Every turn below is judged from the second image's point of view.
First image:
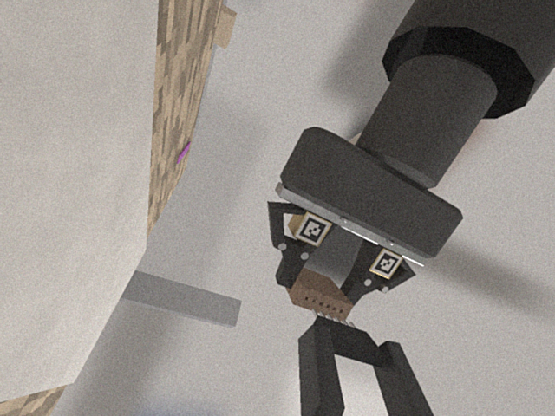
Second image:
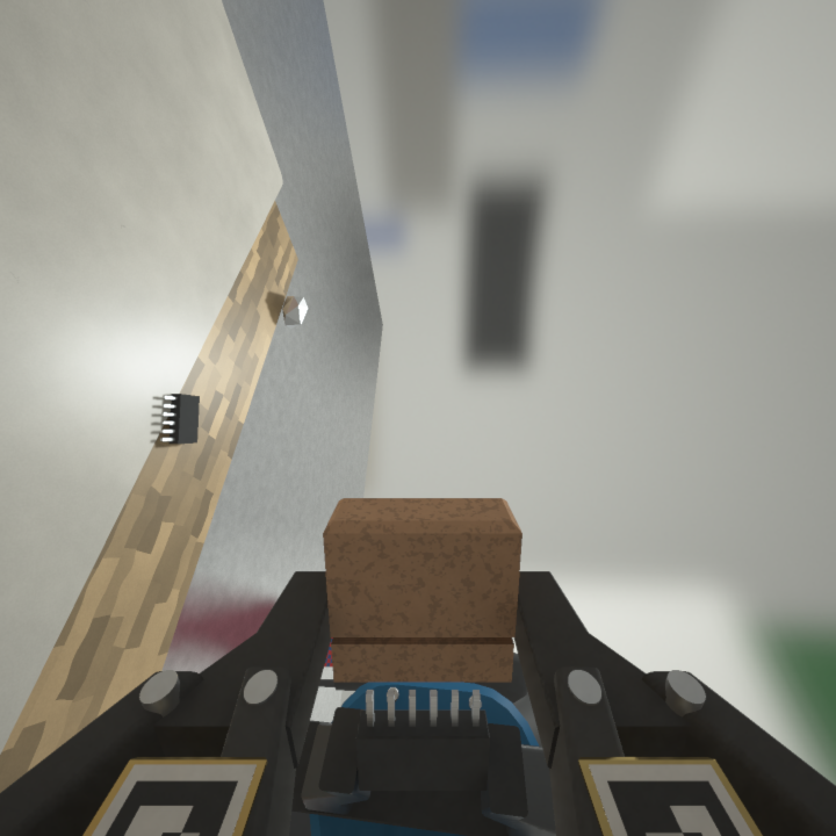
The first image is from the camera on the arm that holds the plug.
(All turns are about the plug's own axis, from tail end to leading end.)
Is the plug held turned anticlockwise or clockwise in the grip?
anticlockwise
